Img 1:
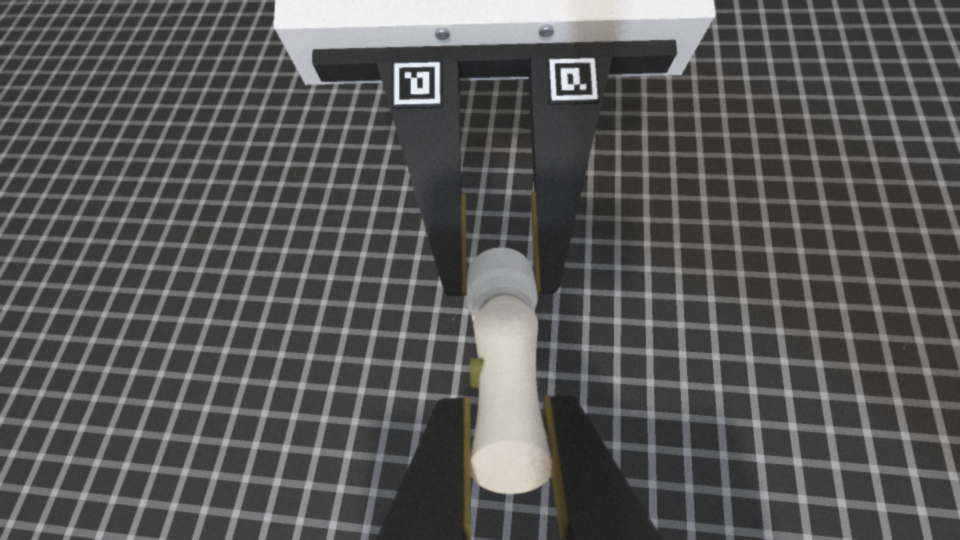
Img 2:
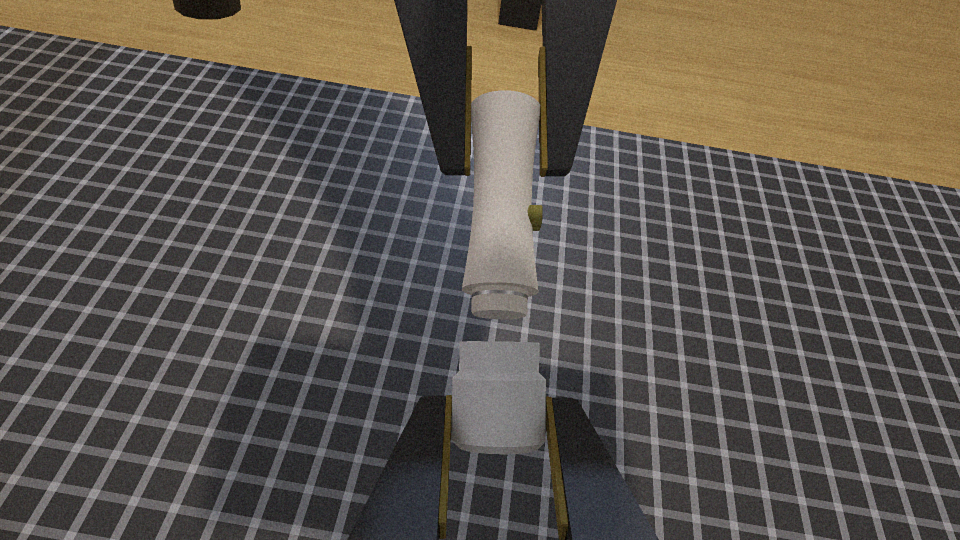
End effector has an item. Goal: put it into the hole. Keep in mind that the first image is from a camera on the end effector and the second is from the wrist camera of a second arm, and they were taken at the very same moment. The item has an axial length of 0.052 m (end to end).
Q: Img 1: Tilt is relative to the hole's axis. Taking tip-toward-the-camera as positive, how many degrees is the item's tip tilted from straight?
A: 6 degrees

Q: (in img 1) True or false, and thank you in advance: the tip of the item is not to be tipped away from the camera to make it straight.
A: False

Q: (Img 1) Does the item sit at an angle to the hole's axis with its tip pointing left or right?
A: Right

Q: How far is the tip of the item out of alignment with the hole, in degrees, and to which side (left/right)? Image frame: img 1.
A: 2 degrees, right

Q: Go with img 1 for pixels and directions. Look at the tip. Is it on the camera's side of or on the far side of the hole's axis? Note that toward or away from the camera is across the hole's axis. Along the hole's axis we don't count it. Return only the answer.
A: Camera's side
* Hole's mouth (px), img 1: (503, 314)
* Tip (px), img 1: (505, 312)
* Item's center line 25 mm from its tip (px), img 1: (507, 376)
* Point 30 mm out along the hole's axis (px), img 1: (508, 379)
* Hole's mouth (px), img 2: (499, 342)
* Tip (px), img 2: (499, 314)
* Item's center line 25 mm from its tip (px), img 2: (502, 211)
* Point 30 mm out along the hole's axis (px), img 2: (500, 216)
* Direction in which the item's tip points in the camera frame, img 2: [-0.04, 0.97, -0.24]
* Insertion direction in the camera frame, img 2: [-0.02, 0.99, -0.14]
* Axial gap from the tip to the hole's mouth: 6 mm
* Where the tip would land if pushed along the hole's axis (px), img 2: (498, 341)
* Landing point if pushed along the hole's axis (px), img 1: (504, 301)

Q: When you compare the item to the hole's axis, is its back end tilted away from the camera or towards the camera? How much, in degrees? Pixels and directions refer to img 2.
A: Away, 6°

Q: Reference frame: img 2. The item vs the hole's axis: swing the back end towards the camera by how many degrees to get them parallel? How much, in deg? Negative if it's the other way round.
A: +6
